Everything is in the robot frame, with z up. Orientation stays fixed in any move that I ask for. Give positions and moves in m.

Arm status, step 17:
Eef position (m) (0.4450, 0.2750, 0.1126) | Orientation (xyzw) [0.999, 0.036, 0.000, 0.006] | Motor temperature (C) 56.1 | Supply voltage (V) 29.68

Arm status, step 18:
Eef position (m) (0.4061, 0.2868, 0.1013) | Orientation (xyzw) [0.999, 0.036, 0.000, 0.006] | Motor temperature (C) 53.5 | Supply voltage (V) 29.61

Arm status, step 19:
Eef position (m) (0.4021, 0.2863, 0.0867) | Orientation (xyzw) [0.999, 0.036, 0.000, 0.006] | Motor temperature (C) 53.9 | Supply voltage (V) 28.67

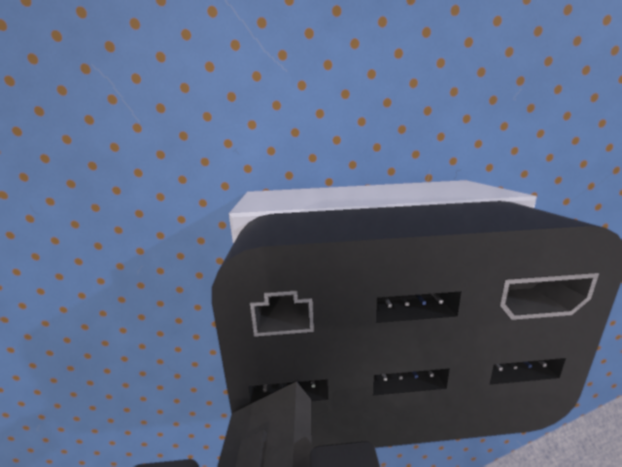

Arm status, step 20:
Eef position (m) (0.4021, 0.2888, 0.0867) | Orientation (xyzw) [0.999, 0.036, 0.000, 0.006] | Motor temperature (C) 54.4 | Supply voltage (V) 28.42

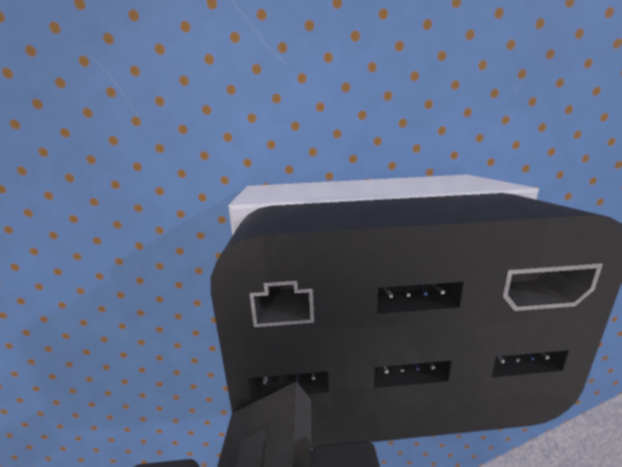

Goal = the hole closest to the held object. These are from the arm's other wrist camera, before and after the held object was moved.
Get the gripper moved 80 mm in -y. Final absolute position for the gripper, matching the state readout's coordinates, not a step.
(0.4021, 0.2088, 0.0867)
